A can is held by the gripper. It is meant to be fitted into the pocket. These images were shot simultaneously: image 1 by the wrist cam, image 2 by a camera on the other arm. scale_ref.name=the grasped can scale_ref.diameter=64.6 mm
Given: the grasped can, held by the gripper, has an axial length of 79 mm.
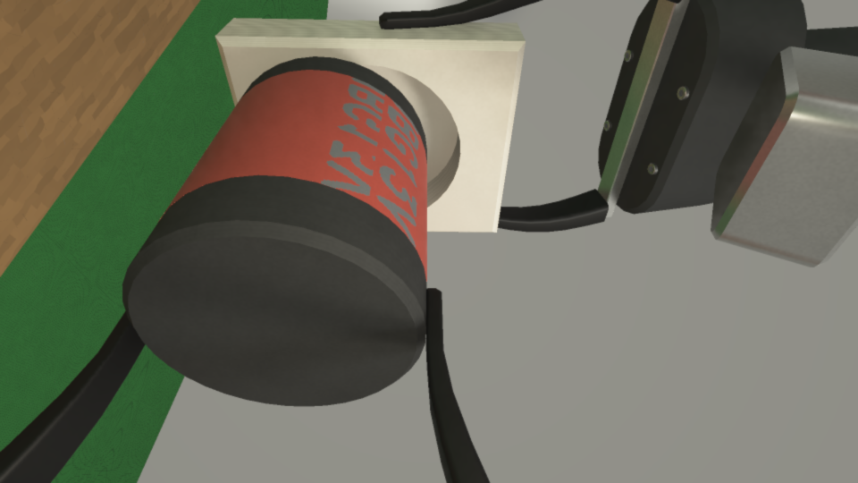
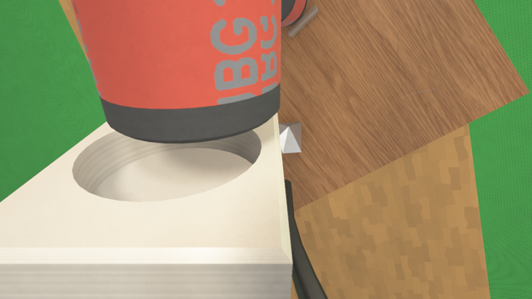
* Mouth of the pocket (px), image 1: (372, 152)
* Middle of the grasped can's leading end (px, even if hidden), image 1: (333, 148)
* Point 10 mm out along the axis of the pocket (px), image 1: (370, 167)
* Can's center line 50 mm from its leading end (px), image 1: (304, 248)
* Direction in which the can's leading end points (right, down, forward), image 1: [0.00, -0.68, 0.73]
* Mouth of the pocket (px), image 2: (174, 147)
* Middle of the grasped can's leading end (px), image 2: (198, 109)
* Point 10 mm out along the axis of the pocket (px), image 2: (170, 122)
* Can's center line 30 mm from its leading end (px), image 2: (187, 27)
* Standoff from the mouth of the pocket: 10.6 mm
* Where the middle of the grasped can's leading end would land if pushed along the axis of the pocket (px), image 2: (201, 133)
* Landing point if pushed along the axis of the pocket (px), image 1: (338, 133)

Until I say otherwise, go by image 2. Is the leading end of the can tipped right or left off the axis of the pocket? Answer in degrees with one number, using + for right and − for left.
1

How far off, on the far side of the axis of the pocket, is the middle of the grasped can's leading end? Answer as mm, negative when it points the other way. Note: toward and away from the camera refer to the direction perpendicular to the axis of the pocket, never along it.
9.2

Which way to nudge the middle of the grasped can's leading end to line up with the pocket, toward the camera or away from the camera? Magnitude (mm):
Toward, 9.2 mm

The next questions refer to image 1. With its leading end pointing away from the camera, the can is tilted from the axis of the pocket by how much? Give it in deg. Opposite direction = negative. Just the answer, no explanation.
-1

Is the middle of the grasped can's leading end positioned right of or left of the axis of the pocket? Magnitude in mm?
Left, 13.7 mm

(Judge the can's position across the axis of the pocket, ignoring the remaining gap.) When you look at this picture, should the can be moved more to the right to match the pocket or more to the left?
right
